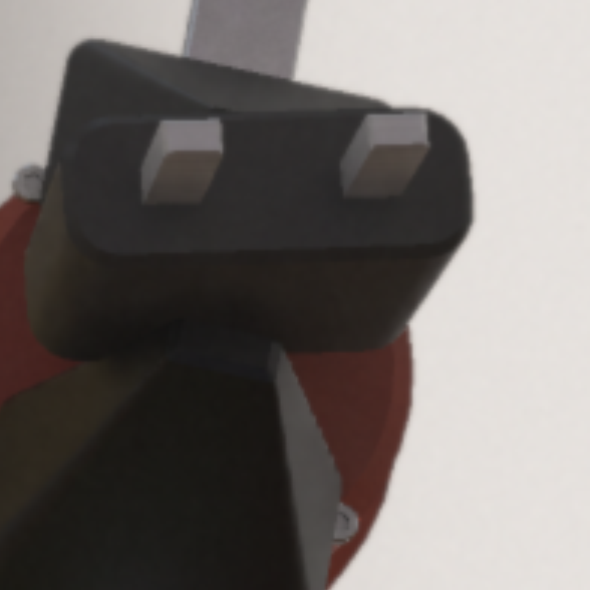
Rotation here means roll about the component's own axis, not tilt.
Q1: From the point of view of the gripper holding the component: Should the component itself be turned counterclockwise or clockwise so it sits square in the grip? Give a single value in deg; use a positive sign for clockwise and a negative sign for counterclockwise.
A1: -14
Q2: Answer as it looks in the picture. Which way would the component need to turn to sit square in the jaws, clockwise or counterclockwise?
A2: Clockwise
